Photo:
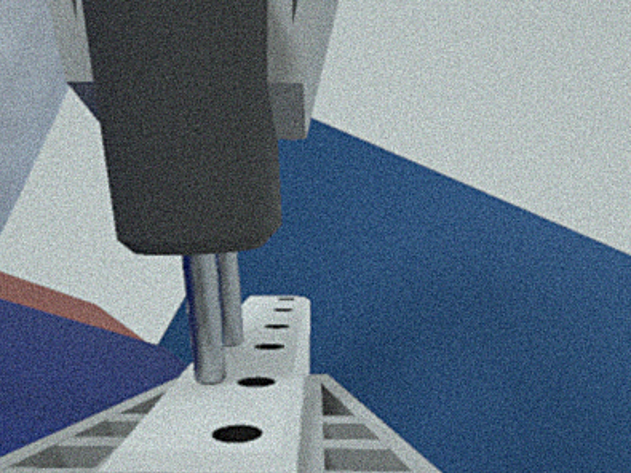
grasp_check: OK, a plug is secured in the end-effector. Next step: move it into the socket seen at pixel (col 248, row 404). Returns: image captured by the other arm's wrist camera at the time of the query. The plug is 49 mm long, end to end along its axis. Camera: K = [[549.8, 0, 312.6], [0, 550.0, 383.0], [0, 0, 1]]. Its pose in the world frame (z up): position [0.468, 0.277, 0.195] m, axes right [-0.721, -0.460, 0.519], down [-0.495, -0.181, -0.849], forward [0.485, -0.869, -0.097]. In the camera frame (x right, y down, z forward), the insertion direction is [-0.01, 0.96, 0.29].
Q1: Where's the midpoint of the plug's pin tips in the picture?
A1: (222, 360)
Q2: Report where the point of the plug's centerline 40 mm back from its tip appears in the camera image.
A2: (194, 63)
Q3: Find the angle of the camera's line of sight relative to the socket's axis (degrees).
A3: 71.3°
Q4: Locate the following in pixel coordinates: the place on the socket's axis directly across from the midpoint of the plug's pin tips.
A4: (247, 398)
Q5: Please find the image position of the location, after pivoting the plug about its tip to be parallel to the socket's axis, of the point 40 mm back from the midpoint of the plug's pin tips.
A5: (210, 66)
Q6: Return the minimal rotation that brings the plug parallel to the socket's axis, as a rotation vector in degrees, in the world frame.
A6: [3, -1, -1]
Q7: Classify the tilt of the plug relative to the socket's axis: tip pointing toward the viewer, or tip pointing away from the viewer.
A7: Away
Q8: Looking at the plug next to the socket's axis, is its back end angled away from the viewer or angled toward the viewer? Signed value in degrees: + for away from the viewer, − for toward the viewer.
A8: -2.3
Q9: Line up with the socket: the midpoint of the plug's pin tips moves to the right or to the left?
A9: Right
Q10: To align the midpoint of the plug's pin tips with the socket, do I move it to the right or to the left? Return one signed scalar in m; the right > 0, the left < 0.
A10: +0.0032
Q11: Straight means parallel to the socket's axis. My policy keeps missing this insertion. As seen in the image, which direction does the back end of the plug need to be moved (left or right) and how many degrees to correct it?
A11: Right, 2.8 degrees
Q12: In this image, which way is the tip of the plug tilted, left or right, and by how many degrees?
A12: Right, 2.8 degrees
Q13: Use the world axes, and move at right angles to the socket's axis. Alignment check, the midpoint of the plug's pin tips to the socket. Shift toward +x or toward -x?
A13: -x
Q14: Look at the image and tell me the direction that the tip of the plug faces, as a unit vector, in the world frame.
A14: [-0.33, -0.47, -0.82]
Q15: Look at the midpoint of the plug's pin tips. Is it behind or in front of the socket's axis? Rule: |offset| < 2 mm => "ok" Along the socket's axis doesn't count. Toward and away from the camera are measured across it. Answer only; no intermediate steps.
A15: Behind
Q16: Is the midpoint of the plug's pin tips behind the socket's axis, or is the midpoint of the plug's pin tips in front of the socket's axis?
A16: Behind
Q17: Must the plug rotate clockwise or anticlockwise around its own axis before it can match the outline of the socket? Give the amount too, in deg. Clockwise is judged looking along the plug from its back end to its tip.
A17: 0.0°
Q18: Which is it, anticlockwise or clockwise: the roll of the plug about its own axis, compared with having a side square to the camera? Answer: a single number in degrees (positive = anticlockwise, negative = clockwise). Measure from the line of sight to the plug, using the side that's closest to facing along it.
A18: -10.7
